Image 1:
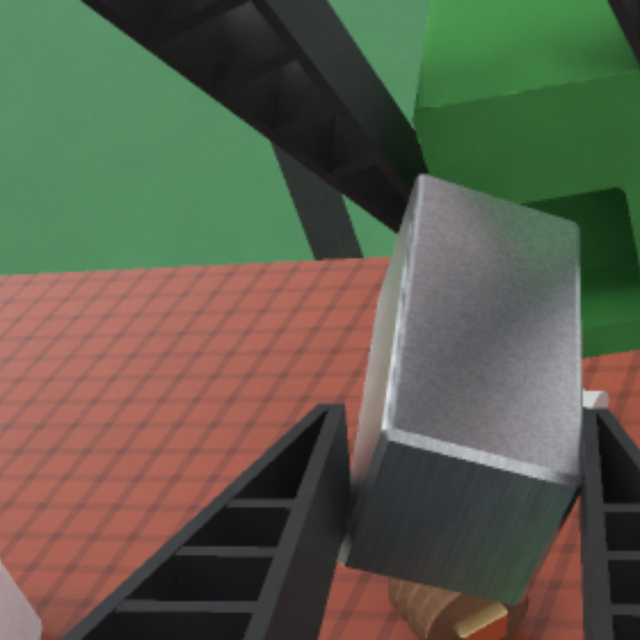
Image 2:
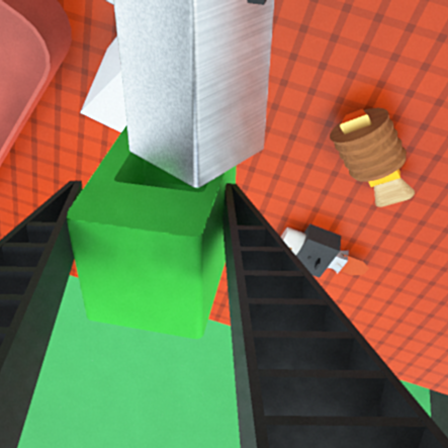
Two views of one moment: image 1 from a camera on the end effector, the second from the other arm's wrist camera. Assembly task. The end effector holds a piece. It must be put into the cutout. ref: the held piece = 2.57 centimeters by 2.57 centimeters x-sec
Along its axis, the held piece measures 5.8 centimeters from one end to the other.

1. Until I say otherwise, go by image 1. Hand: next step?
Turn the piece 31° anticlockwise, as seen from its rear end. Shift the piece 13.5 mm to the right and 8.3 mm further from the camera. Then push it straight in.

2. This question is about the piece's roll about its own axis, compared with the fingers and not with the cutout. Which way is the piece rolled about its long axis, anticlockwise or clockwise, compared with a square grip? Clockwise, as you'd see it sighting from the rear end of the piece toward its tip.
clockwise
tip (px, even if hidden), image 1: [476, 262]
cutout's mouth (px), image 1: [559, 267]
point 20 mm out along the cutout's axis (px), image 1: [560, 341]
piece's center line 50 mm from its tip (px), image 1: [460, 485]
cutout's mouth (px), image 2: [170, 161]
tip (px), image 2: [196, 151]
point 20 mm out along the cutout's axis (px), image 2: [166, 99]
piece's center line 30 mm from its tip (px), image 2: [194, 38]
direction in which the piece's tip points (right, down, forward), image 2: [0.01, 0.76, 0.65]
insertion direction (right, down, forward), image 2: [0.01, 0.76, 0.65]
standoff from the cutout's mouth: 11.7 mm
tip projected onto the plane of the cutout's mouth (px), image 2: [197, 188]
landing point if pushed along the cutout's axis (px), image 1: [479, 220]
